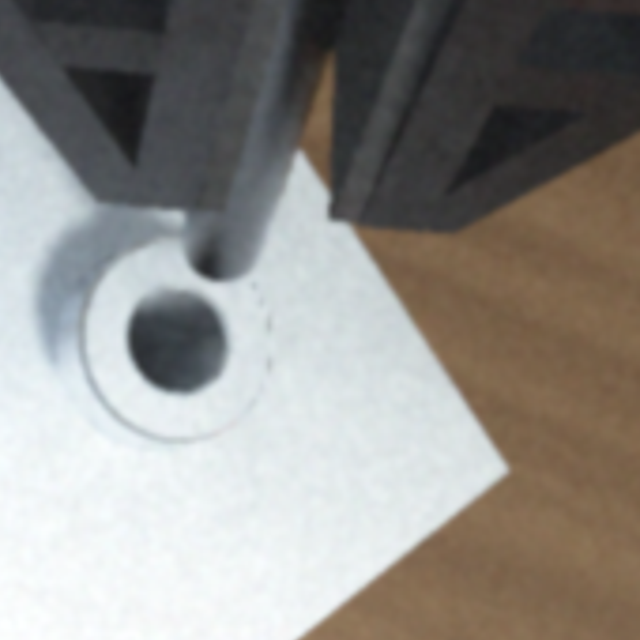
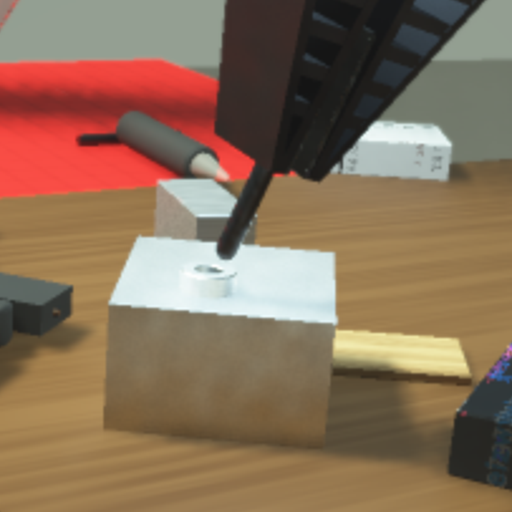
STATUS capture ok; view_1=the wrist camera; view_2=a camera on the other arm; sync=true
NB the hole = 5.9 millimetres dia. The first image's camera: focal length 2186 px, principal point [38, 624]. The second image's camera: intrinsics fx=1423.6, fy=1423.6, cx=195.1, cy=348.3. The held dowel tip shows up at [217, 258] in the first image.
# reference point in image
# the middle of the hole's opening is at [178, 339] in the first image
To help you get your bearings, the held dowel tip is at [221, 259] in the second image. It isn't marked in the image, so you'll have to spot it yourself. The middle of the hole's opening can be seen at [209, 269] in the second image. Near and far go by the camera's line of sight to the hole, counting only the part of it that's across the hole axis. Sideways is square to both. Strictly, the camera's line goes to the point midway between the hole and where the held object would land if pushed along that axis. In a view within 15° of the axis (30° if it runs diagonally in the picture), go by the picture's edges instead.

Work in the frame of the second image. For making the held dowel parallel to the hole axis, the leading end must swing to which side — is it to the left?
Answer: No

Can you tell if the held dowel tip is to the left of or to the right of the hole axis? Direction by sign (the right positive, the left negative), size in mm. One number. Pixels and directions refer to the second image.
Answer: 2.5

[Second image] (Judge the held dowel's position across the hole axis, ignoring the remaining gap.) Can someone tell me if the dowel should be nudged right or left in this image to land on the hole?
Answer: It should be nudged left.

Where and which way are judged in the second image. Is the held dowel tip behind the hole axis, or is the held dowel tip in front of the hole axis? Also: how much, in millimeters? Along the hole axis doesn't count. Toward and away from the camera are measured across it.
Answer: In front, 3.4 mm

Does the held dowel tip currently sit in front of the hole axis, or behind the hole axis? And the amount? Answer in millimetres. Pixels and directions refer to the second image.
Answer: In front, 3.4 mm
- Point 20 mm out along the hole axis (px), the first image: [323, 280]
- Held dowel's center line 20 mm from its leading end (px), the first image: [273, 69]
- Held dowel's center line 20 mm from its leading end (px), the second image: [262, 172]
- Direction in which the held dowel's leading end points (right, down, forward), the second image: [-0.41, 0.85, 0.32]
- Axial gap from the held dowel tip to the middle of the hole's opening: 3.4 mm
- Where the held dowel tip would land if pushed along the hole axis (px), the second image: [220, 274]
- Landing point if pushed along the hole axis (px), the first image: [195, 269]

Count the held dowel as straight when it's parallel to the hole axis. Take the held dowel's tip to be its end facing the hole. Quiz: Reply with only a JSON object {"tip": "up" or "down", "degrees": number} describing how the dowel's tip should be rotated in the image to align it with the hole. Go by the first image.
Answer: {"tip": "up", "degrees": 20}

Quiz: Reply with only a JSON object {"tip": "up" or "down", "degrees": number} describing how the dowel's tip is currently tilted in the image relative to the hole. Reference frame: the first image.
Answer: {"tip": "down", "degrees": 20}
